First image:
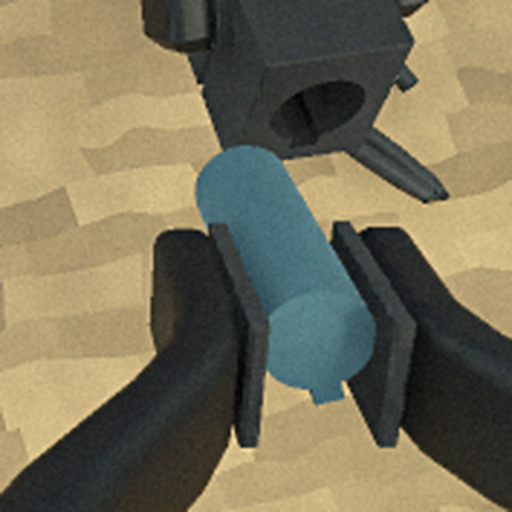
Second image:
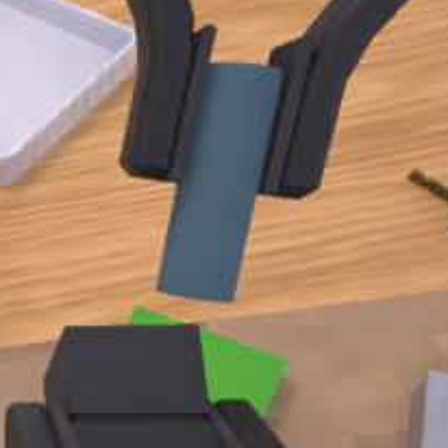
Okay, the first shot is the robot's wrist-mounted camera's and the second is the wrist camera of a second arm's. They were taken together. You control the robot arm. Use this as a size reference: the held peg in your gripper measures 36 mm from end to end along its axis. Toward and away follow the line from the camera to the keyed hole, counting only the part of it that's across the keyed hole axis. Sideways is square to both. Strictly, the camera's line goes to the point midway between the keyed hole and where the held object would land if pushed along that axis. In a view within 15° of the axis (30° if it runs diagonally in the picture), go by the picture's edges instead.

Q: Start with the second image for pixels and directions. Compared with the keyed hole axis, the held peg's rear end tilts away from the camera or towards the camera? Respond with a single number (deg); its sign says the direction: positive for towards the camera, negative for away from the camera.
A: 28
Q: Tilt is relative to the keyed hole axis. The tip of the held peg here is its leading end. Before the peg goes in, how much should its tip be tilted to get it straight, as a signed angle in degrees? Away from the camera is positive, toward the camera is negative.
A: -28°
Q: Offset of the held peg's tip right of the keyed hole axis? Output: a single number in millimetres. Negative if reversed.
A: 13.0
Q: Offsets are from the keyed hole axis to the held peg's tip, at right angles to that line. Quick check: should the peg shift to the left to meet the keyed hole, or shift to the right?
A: It should shift to the left.
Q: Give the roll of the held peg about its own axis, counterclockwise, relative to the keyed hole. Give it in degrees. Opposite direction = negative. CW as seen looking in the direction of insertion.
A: 15
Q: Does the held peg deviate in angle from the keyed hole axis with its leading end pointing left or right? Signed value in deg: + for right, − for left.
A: -17
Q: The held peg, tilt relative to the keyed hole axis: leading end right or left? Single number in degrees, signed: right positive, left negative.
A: -17
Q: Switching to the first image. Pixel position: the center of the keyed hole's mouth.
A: [317, 110]
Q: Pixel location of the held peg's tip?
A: [241, 188]
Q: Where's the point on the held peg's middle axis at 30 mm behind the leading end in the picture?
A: [301, 310]
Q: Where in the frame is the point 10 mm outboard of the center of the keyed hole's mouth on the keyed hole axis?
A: [344, 171]
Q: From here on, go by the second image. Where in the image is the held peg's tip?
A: [193, 296]
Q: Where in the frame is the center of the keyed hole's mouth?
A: [114, 352]
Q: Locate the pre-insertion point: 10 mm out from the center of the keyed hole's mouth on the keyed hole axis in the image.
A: [109, 295]
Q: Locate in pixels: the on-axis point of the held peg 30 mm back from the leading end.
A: [232, 109]
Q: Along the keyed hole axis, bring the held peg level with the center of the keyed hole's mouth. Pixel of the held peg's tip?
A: [201, 352]
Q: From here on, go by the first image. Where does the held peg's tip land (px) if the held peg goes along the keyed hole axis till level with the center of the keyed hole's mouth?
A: [218, 127]
